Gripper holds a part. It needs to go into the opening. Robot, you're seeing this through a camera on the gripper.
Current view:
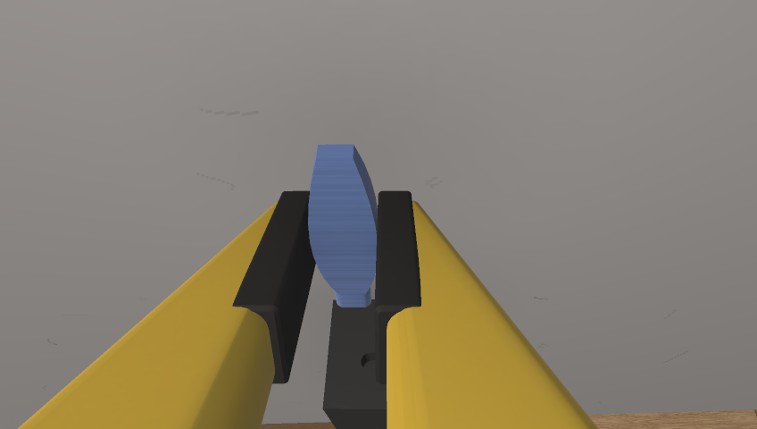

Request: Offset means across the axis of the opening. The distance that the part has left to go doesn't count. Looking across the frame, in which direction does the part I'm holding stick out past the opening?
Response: To the left.
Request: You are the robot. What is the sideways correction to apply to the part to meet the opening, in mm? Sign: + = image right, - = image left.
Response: +1.8 mm
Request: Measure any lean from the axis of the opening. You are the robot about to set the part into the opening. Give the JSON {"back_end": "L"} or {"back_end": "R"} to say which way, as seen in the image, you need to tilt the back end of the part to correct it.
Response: {"back_end": "L"}
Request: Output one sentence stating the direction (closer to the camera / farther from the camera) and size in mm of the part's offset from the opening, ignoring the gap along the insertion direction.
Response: The part is 4.6 mm farther from the camera.
